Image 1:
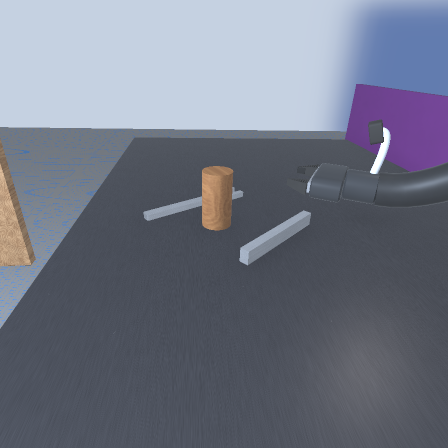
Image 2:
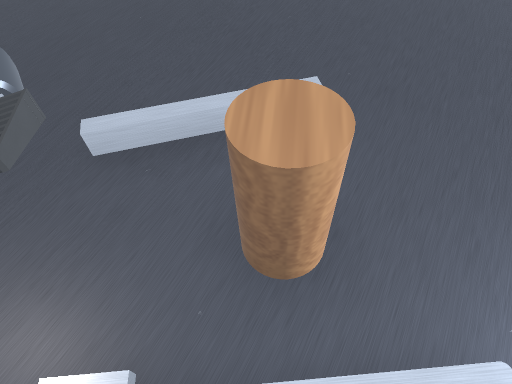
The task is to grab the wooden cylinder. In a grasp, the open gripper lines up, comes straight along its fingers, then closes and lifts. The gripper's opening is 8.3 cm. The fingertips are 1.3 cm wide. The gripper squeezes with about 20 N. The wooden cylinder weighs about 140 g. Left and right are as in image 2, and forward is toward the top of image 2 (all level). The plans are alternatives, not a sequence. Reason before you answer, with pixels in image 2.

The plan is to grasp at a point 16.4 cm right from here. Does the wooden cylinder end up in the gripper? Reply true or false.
Open fingertips: [147, 231] and [294, 159]
Their height above the table: 6.1 cm
Way in: a finger hits the wooden cylinder at [280, 135].
Answer: false

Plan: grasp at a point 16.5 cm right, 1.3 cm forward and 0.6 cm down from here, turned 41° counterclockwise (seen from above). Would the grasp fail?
Open fingertips: [199, 246] and [253, 128]
Their height above the table: 5.5 cm
Way in: clear.
Between the pads: nothing. They close 0.3 cm short of it.
Answer: Yes
